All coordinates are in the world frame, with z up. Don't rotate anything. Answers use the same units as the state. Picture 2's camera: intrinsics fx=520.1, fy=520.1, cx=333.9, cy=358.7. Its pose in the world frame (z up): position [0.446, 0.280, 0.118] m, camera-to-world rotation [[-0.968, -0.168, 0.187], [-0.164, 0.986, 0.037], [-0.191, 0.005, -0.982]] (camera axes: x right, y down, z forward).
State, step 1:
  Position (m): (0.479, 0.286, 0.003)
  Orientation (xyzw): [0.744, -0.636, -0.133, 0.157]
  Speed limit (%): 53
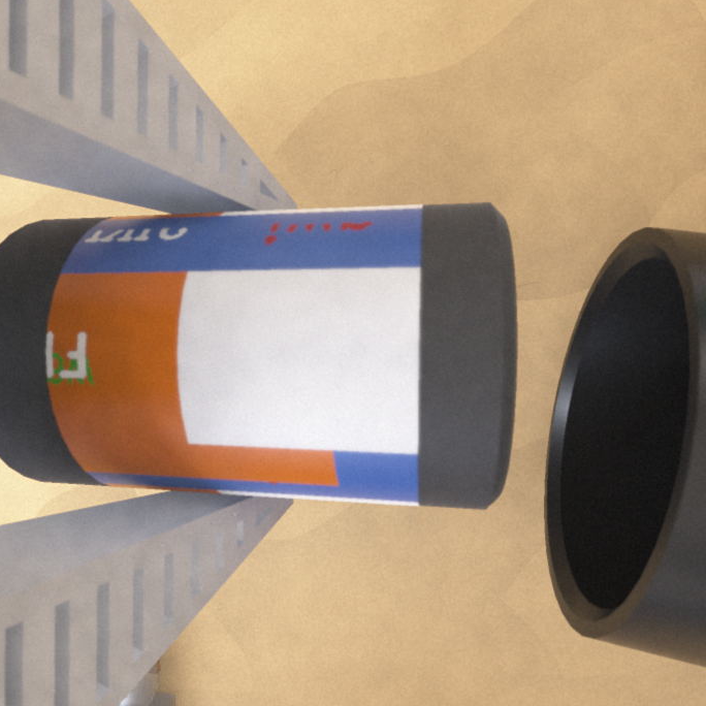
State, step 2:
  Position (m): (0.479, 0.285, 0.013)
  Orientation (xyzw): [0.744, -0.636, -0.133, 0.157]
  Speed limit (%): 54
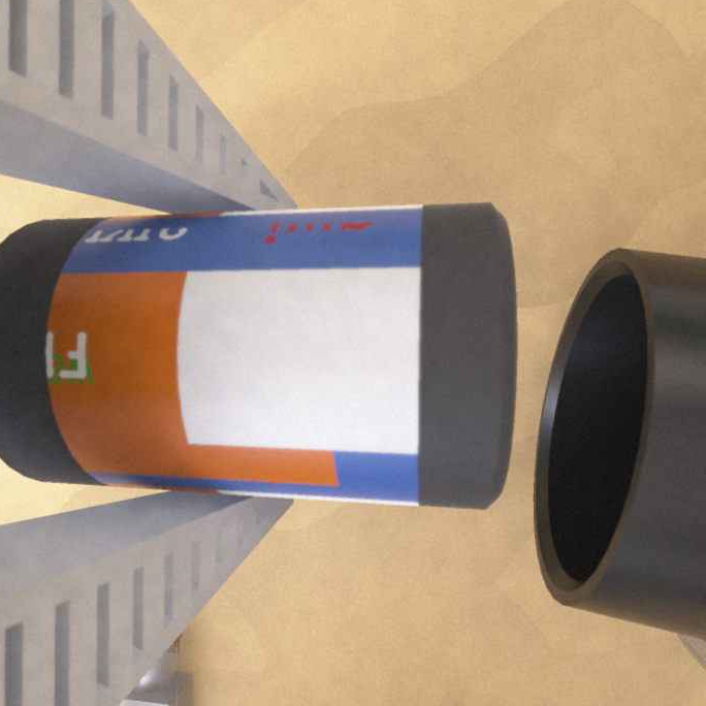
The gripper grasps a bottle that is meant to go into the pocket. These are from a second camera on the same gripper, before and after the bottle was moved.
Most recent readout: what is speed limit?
54%
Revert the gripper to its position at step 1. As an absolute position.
(0.479, 0.286, 0.003)
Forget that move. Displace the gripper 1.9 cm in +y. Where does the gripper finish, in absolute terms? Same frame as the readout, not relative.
(0.479, 0.304, 0.013)
